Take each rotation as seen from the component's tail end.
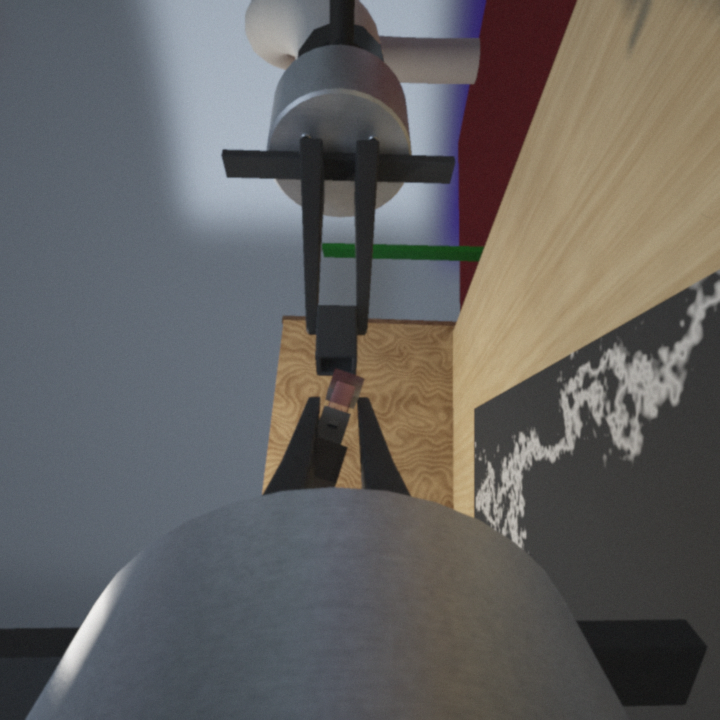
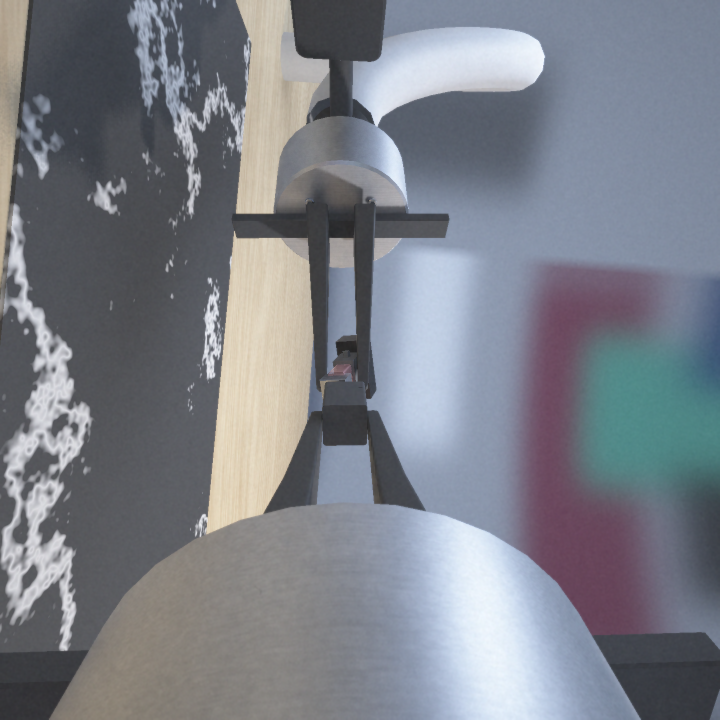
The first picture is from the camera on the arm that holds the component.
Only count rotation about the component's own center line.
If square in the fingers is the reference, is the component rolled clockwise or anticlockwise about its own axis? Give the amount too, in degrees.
Clockwise, 7°
